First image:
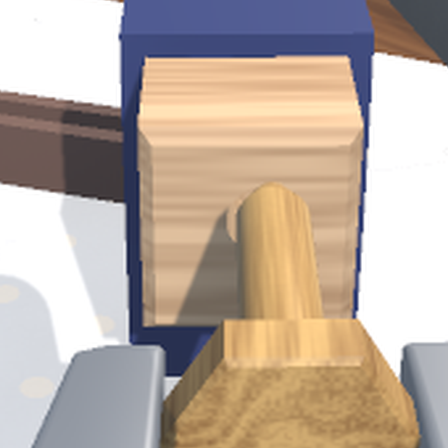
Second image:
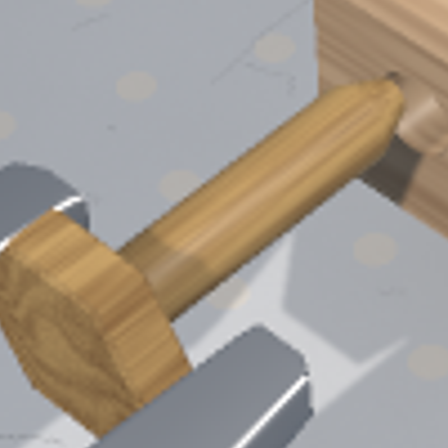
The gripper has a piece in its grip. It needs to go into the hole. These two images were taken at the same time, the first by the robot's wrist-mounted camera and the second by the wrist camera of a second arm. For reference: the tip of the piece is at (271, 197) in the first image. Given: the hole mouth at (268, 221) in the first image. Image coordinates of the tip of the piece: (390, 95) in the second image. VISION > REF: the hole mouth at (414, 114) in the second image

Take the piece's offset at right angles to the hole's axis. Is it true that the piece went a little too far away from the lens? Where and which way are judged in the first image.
No

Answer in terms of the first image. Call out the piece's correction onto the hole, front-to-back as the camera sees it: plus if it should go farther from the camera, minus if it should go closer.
+4.6 mm
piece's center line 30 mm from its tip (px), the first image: (286, 390)
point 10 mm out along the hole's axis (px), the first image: (272, 276)
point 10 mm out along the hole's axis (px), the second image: (332, 178)
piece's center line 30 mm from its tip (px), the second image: (128, 299)
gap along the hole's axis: 3.0 mm
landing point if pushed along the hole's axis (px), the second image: (414, 77)
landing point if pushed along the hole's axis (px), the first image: (270, 182)
